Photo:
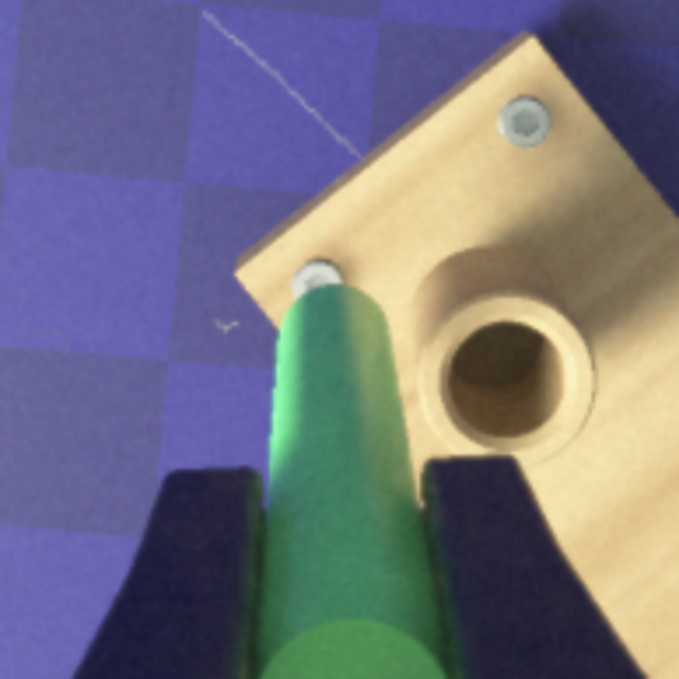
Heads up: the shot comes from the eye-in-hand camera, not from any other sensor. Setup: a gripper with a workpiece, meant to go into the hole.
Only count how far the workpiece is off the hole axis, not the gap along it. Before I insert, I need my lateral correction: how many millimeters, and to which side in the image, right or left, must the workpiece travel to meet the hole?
14.2 mm, right
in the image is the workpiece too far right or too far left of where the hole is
too far left
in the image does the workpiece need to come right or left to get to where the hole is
right
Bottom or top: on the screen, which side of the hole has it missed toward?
top
